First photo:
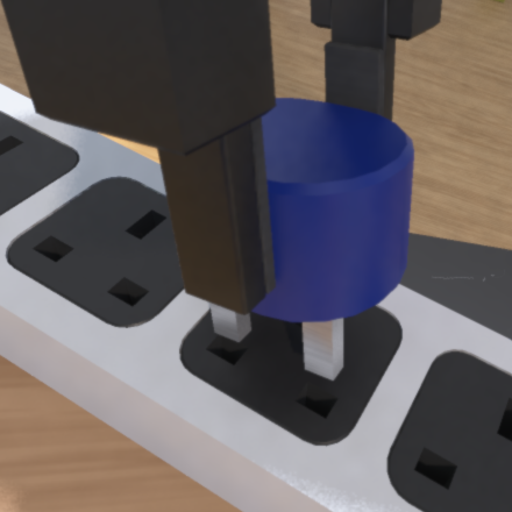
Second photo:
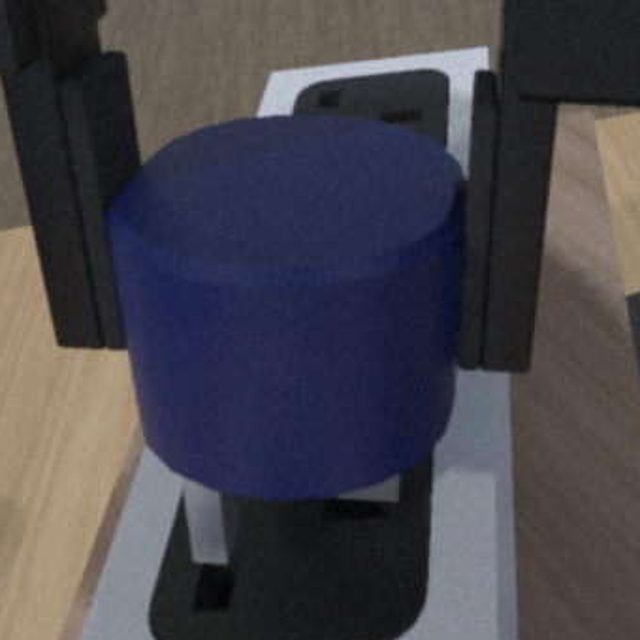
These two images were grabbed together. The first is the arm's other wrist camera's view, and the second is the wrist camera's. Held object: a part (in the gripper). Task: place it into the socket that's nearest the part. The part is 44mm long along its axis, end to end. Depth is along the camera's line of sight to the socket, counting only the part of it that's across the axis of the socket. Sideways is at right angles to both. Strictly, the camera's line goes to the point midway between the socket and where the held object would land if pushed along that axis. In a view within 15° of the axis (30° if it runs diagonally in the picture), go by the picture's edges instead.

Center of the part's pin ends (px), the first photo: (302, 321)
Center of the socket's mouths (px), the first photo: (296, 338)
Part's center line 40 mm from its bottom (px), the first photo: (293, 153)
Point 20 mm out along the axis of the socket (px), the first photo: (301, 284)
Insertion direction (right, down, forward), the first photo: [-0.16, 0.70, 0.70]
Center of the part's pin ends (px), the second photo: (311, 488)
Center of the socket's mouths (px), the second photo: (301, 506)
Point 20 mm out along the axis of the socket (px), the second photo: (260, 409)
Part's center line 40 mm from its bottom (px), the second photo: (298, 209)
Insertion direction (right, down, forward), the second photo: [0.14, 0.73, 0.67]
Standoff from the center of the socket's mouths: 3.8 mm
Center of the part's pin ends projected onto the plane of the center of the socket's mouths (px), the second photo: (317, 505)
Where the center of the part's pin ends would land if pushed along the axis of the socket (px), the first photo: (302, 331)
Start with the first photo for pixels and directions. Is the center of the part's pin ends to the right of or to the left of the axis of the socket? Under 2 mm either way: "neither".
neither
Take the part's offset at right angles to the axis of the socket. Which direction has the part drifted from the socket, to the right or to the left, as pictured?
It has drifted to the right.
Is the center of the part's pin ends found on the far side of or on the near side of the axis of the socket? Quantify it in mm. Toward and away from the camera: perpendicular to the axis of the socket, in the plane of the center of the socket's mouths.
Far side, 2.0 mm
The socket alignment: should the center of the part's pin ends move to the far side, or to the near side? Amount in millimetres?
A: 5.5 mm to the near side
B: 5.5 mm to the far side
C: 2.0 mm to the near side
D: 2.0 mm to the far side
C
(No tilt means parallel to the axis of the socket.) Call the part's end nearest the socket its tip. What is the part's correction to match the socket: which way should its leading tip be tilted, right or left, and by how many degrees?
Left, 6 degrees
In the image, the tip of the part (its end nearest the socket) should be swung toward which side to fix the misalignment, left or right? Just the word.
left
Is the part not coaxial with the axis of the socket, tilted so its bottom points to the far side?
No
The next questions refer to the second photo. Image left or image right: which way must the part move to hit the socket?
Image left
